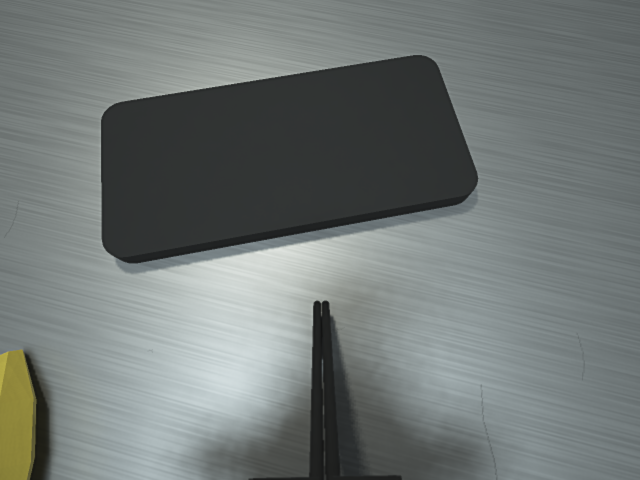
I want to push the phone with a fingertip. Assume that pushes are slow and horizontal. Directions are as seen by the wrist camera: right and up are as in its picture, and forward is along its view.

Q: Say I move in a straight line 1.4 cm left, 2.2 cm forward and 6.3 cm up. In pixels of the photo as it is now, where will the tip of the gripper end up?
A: (290, 169)

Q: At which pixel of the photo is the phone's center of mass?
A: (284, 152)

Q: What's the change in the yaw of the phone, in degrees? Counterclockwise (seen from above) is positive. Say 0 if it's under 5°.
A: 0
